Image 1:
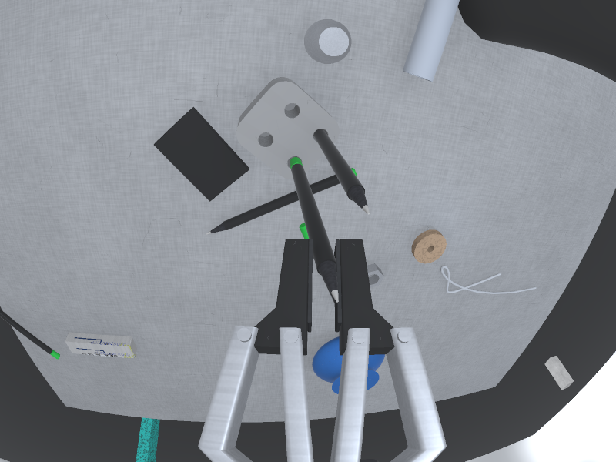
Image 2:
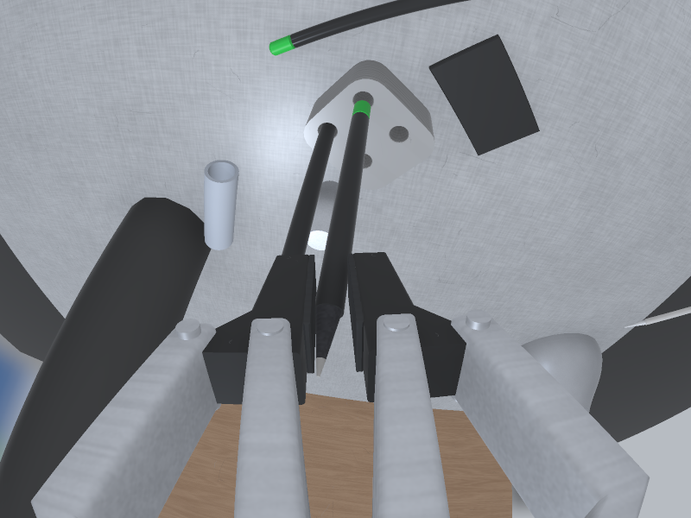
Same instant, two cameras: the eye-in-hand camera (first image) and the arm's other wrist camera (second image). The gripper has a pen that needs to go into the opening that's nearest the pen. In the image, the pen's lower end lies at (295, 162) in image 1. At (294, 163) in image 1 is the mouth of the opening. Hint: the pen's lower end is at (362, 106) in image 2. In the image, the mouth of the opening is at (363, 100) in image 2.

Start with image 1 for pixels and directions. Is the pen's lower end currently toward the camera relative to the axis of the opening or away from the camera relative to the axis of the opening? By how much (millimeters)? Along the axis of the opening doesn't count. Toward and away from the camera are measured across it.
toward, 1.7 mm

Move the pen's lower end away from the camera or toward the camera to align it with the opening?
away

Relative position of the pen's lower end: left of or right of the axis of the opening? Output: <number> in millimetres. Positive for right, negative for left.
0.5
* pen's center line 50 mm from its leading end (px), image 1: (305, 197)
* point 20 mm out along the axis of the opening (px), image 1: (298, 175)
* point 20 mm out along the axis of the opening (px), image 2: (359, 121)
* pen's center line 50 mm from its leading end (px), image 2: (351, 171)
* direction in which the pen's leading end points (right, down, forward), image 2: [0.11, -0.76, 0.64]
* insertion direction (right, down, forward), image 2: [0.11, -0.76, 0.64]
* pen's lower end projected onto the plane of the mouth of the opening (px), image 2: (363, 104)
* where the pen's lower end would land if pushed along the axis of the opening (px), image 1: (294, 160)

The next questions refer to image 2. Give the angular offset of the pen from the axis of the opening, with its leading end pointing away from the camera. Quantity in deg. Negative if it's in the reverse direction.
0
